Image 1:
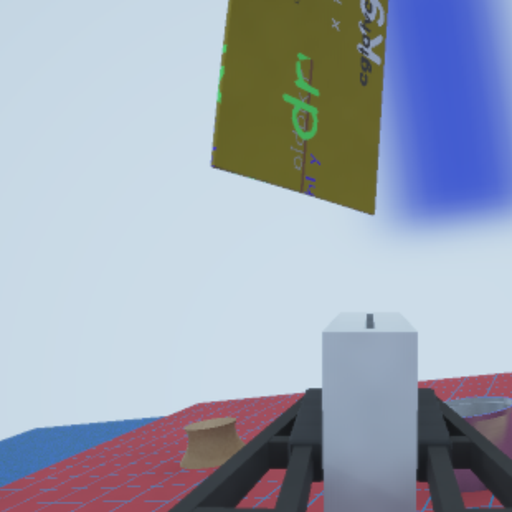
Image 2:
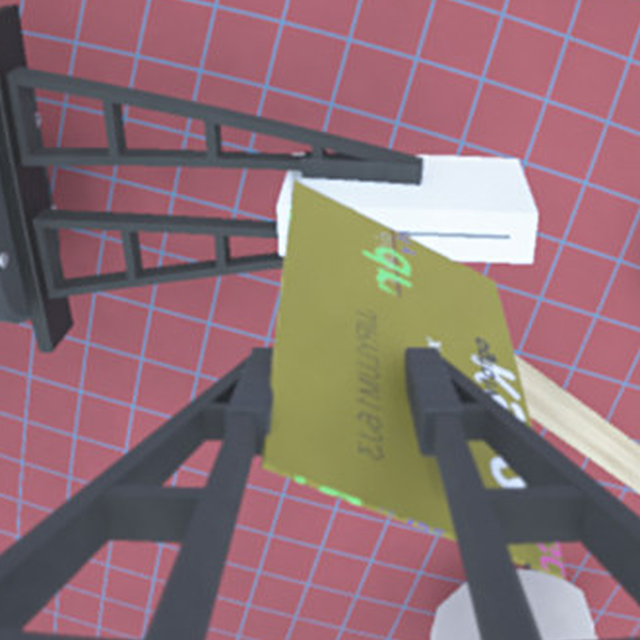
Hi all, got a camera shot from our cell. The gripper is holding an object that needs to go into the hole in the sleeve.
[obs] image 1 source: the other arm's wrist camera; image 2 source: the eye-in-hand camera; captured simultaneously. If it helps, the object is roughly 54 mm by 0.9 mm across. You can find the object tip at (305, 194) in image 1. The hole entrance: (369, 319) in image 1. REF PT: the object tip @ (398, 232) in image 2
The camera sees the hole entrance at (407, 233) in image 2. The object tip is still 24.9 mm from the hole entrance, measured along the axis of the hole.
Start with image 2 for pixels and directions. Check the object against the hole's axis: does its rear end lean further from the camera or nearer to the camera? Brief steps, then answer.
If it were straight, the object would be seen about 26° from end-on
It's seen about 30° from end-on
Its rear end leans 30 - 26 = 4° further from the camera, so its tip points nearer to the camera
Answer: further

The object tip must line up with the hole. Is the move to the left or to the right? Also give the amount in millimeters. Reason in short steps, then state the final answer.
Tip at (398, 232), hole at (407, 233)
Gap along the axis ≈ 24.9 mm
Pushed straight in, it lands at (397, 189)
Its miss has a component of 8.4 px to the left
Scale that way ≈ 3.87 px/mm
Offset = 8.4 / 3.87 = 2.2 mm
Answer: 2.2 mm right

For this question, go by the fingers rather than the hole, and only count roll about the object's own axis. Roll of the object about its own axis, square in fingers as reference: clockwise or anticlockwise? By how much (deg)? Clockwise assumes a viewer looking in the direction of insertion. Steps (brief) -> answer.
Across its tip, its midline runs from (299, 183) to (489, 279)
Square in the fingers, that would run from (286, 233) to (508, 233)
So it's rolled about 30° clockwise
Answer: 30 degrees clockwise

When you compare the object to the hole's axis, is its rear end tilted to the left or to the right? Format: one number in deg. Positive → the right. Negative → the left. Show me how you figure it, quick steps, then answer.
Tip at (398, 232)
50 mm back along its center line: (413, 373)
If it were straight, that would be at (398, 359)
The difference has a component of 14.8 px to the right
At about 5.62 px/mm, that's 14.8 / 5.62 = 2.6 mm
Its rear end leans asin(2.6 / 50) = 3° that way, so its tip points to the left
Answer: 3

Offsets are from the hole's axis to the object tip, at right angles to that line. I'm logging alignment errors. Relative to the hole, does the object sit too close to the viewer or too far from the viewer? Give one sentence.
It sits too close to the viewer.

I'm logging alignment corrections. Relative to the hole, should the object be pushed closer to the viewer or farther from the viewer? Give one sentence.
It should be pushed farther from the viewer.

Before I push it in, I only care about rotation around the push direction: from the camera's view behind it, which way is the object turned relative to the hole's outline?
Clockwise

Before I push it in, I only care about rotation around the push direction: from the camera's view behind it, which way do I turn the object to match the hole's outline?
Counterclockwise
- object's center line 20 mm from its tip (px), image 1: (312, 98)
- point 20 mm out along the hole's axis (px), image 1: (369, 219)
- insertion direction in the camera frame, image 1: [0.00, 0.99, 0.16]
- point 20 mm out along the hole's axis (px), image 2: (408, 270)
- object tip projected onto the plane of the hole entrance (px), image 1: (305, 320)

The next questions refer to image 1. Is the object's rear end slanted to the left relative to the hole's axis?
no

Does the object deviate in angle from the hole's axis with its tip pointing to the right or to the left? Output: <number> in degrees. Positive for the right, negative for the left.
-4
